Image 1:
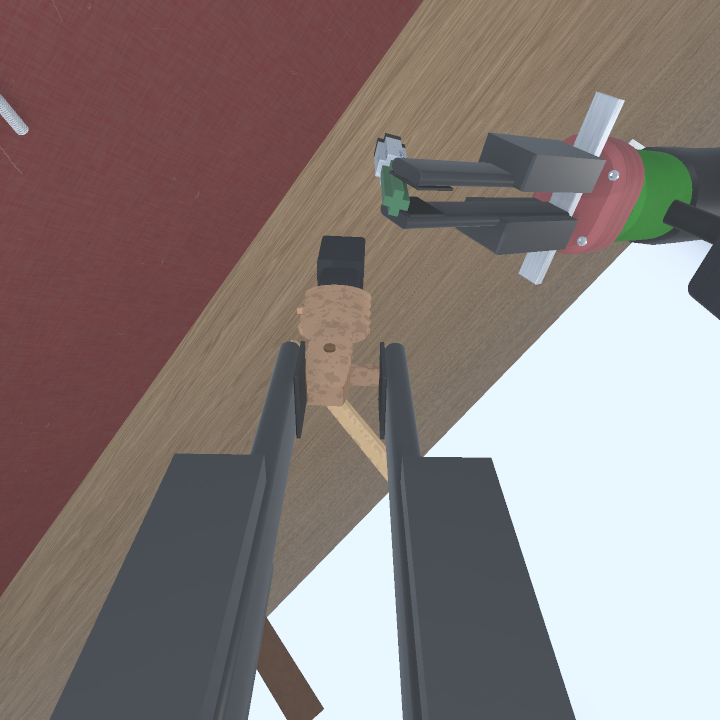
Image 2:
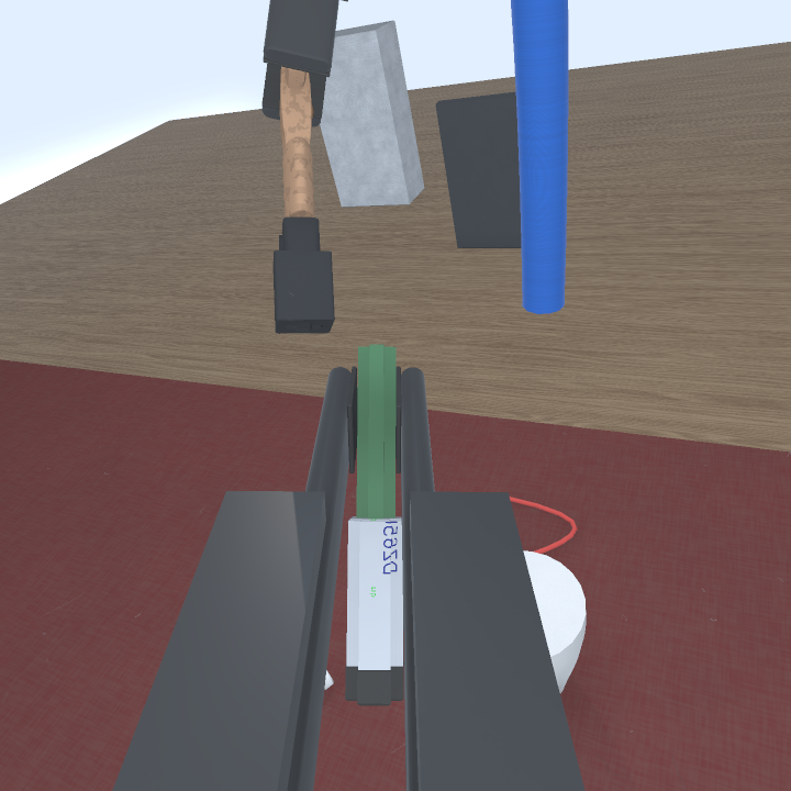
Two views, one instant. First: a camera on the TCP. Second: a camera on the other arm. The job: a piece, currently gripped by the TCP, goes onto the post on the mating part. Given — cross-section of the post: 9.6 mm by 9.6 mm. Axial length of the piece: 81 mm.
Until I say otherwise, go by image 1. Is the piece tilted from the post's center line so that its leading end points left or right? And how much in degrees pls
right, 1°

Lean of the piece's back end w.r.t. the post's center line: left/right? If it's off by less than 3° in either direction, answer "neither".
neither

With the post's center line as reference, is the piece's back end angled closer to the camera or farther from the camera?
farther

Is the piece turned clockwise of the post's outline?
No.

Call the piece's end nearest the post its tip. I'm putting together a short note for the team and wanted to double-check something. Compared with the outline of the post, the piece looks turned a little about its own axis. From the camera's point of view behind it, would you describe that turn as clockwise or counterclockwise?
Counterclockwise

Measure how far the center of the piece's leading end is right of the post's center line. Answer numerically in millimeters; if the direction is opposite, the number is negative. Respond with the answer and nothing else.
-19.8

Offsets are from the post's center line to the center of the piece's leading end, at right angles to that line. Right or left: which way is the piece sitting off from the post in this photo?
left

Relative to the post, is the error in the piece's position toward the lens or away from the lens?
Away from the lens

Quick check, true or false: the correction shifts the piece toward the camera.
True
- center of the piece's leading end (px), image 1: x=343, y=255
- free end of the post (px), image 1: x=396, y=203
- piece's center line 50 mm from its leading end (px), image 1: x=333, y=329
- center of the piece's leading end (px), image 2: x=304, y=326
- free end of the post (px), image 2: x=377, y=348
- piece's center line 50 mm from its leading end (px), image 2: x=297, y=161
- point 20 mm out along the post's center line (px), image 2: x=377, y=273
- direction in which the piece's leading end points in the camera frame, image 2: [0.06, 0.99, -0.13]
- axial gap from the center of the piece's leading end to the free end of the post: 9.1 mm
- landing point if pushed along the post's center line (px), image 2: x=303, y=358
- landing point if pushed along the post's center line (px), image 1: x=344, y=246
